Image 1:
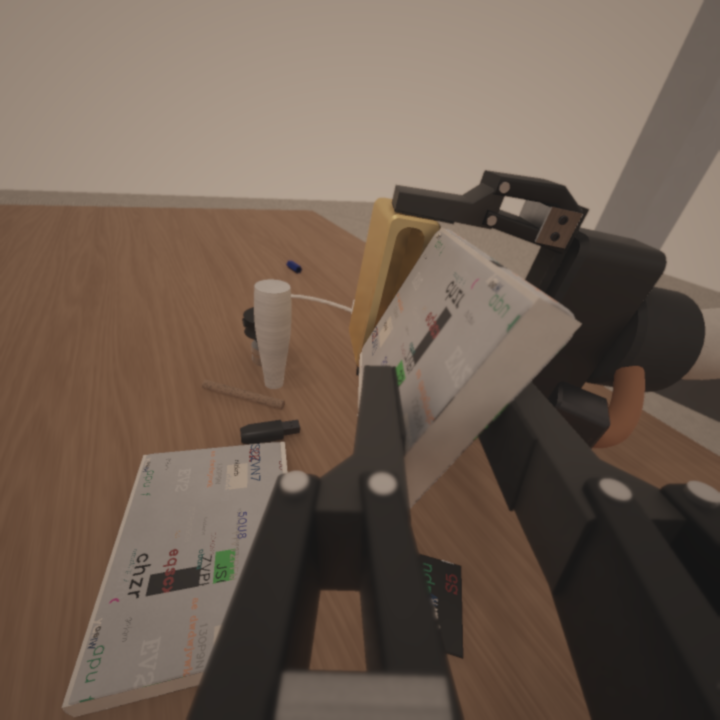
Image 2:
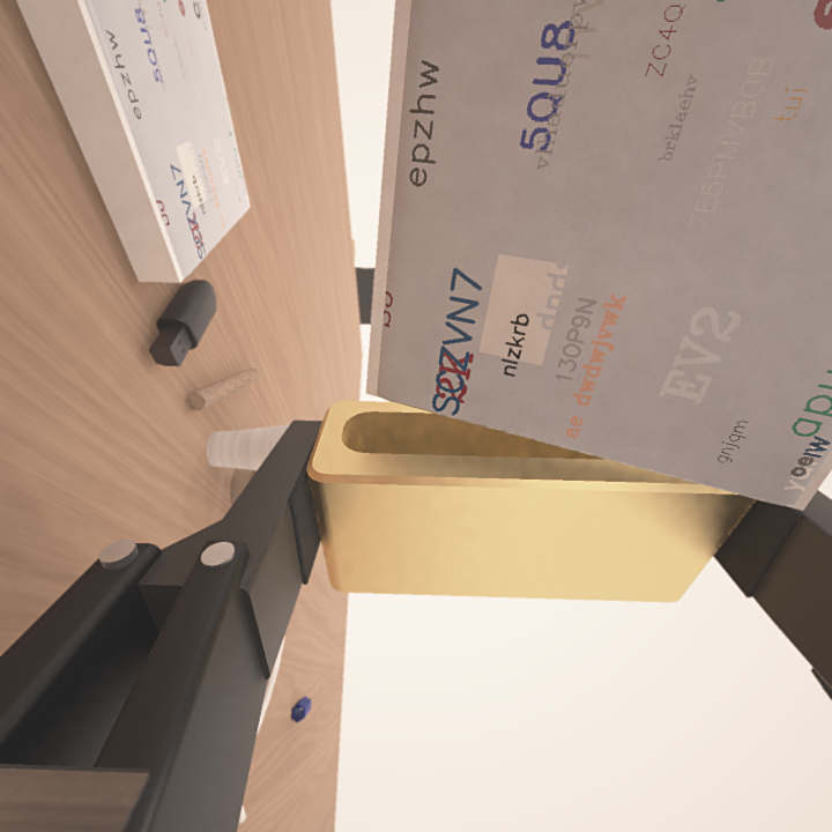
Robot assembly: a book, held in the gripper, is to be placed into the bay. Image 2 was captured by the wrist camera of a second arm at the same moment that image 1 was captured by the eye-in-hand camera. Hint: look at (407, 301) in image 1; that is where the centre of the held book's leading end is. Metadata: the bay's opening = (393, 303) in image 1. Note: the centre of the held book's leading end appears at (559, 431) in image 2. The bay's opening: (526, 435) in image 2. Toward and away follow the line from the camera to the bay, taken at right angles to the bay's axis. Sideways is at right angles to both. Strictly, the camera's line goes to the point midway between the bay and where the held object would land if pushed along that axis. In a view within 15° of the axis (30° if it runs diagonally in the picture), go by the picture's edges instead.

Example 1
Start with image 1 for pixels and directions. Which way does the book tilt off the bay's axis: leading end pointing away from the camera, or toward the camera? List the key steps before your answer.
Leading end at (407, 301)
50 mm back along its center line: (419, 339)
If it were straight, that would be at (435, 353)
The difference has a component of 17.6 px toward the camera
At about 1.83 px/mm, that's 17.6 / 1.83 = 9.6 mm
Its back end leans asin(9.6 / 50) = 11° that way, so its leading end points away from the camera
=> away

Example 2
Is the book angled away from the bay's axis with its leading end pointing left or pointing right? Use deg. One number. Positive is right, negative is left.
4

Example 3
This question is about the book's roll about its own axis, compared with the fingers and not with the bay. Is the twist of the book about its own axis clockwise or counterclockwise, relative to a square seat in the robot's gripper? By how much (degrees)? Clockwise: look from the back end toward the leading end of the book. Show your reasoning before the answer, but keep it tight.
Across its leading end, its midline runs from (369, 358) to (452, 232)
Square in the fingers, that would run from (401, 366) to (413, 220)
So it's rolled about 29° clockwise
=> clockwise, 29 degrees

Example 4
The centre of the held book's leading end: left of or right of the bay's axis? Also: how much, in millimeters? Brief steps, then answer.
Leading end at (407, 301), bay at (393, 303)
Gap along the axis ≈ 5.6 mm
Pushed straight in, it lands at (404, 296)
Its miss has a component of 13.3 px right
Scale that way ≈ 1.81 px/mm
Offset = 13.3 / 1.81 = 7.3 mm
=> right, 7.3 mm

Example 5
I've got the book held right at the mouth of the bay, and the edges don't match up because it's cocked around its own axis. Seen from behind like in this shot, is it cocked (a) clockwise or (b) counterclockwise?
a

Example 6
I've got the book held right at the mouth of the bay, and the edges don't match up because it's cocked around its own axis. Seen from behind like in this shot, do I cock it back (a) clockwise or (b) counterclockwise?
b
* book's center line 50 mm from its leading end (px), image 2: (652, 147)
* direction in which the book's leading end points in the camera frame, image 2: [-0.12, 0.89, 0.44]
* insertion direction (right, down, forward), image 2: [-0.01, 0.80, 0.60]
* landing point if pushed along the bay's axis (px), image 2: (553, 452)

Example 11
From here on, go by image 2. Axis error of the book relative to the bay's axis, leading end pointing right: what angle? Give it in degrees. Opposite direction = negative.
-2

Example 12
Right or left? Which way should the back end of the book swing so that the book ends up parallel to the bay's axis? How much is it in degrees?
left, 2 degrees

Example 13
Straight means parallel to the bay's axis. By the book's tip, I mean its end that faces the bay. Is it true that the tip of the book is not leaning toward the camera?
No

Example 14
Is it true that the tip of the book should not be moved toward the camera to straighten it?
Yes
